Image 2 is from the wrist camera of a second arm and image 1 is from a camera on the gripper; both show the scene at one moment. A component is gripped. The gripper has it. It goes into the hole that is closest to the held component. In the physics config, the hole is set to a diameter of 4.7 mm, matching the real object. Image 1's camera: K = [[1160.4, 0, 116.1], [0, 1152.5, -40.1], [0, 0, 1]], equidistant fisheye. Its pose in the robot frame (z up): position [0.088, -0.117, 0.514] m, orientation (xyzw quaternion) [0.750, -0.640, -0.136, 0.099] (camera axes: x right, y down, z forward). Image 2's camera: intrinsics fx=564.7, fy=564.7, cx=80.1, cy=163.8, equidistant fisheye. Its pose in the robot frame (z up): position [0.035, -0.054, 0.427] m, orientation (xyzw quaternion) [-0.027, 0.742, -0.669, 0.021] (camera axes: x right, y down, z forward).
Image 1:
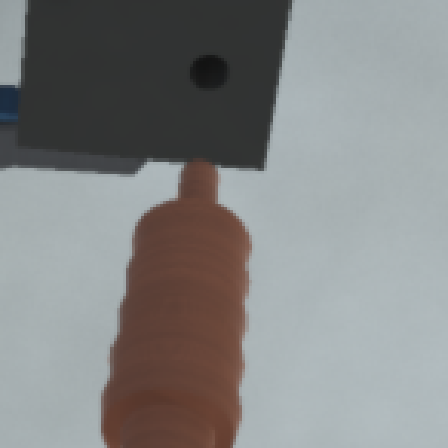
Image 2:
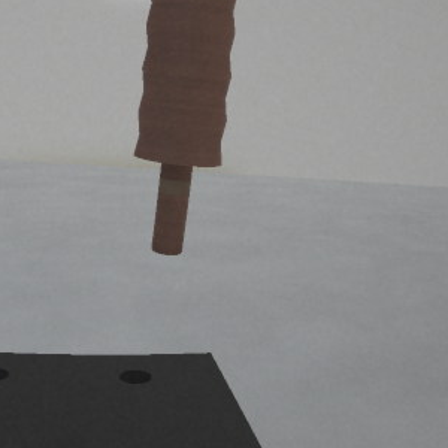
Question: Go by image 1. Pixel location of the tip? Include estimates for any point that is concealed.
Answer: (199, 175)

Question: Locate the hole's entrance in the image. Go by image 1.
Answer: (209, 72)

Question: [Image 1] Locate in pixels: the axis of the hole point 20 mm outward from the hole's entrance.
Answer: (217, 153)

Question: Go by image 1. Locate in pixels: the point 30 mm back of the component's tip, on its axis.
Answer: (176, 372)

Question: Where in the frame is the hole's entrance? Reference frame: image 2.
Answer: (135, 376)

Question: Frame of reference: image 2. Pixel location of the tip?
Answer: (166, 250)

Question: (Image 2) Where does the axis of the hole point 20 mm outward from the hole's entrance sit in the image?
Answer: (140, 240)

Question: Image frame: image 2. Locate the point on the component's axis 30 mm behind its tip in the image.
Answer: (191, 21)

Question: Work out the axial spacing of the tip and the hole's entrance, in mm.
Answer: 18.8 mm

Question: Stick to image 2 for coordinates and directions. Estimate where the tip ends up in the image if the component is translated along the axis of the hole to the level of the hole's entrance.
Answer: (160, 380)

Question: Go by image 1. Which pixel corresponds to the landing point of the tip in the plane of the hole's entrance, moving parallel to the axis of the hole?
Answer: (194, 97)

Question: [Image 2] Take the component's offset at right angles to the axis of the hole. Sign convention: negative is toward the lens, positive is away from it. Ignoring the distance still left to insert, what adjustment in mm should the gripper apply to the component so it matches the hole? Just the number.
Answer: 0.9

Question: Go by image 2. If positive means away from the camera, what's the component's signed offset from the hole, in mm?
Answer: -0.9 mm

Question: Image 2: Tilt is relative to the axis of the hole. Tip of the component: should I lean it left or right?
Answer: Right.

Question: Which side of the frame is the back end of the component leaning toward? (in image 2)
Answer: Right

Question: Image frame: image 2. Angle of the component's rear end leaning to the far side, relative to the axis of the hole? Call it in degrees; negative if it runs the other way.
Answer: -4.3

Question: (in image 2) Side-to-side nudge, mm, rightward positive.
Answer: -3.6 mm

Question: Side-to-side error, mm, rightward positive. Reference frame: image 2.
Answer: 3.6 mm

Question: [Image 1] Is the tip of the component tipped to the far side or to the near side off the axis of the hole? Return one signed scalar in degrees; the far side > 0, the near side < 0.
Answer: -3.8

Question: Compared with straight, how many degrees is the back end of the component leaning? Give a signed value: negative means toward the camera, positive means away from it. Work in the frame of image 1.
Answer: +3.8°
